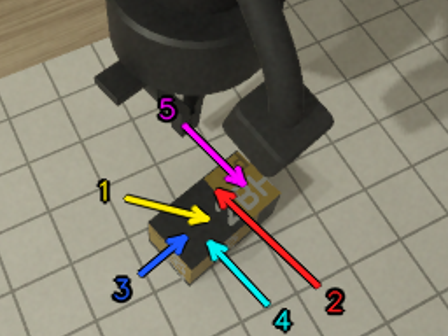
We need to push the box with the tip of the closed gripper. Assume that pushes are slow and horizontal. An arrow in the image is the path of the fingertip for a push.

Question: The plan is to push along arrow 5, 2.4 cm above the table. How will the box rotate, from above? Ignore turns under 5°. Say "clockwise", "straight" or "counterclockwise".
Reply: clockwise
